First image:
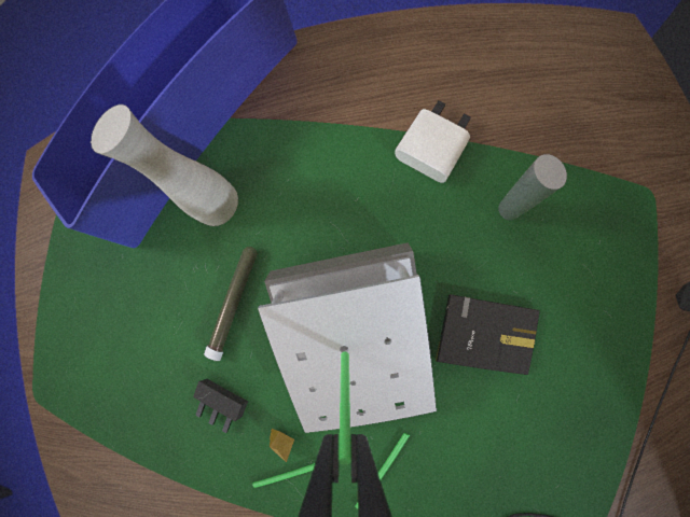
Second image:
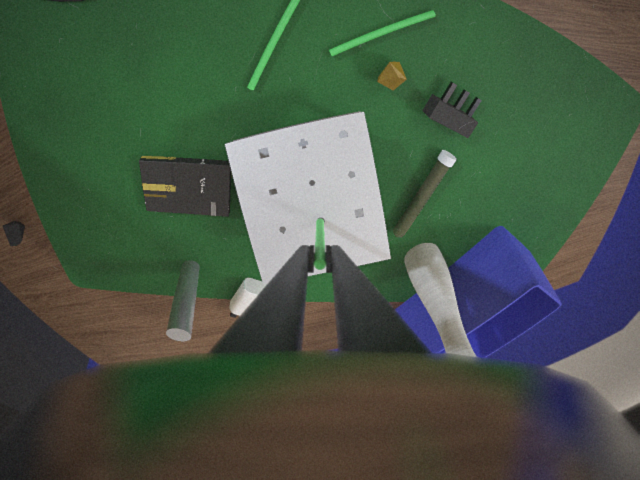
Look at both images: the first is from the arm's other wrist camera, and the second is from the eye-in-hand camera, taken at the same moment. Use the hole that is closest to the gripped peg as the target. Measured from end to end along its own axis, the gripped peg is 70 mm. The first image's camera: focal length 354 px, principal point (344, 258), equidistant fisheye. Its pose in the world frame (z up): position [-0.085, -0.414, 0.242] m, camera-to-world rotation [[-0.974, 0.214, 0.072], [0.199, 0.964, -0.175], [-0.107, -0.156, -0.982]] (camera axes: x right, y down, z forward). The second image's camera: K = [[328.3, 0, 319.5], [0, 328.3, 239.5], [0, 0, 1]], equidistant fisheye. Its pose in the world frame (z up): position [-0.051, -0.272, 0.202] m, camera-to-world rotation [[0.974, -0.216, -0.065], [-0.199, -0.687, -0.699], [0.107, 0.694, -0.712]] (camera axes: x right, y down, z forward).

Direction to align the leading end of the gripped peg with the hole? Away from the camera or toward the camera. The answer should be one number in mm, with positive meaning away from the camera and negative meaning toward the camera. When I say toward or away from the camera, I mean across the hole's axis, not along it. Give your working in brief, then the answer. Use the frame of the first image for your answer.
The first image: leading end at (344, 355), hole at (344, 349)
The second image: leading end at (320, 222), hole at (320, 221)
Let g be the gap along the axis, d the offset away from the first image's camera, and s the offset to the right in the first image
s ≈ 0.5 mm
In the first image it looks 2.8 mm out along the axis: 0.55 g + 0.84 d = 2.8
In the second image it looks 0.4 mm out along the axis: 0.24 g - 0.97 d - 0.05 s = 0.4
Solving: g = 4.2 mm, d = 0.6 mm
=> -0.6
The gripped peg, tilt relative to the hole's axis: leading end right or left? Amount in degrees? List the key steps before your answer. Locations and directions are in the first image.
Leading end at (344, 355)
50 mm back along its center line: (344, 423)
If it were straight, that would be at (344, 423)
The difference has a component of 1.0 px right
At about 2.51 px/mm, that's 1.0 / 2.51 = 0.4 mm
Its back end leans asin(0.4 / 50) = 0° that way
=> 0 degrees
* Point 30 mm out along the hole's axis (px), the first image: (343, 385)
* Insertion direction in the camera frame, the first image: [0.01, -0.31, 0.95]
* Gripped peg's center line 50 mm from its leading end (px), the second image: (320, 248)
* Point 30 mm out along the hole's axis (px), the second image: (321, 235)
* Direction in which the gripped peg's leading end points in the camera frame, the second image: [0.00, -0.28, 0.96]
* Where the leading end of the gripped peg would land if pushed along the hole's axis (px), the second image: (319, 220)
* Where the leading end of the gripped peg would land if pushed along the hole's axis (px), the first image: (345, 350)
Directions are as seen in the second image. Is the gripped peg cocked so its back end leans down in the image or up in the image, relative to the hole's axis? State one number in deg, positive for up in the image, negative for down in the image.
1
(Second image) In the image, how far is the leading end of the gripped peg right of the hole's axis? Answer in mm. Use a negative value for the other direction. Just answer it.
-0.5
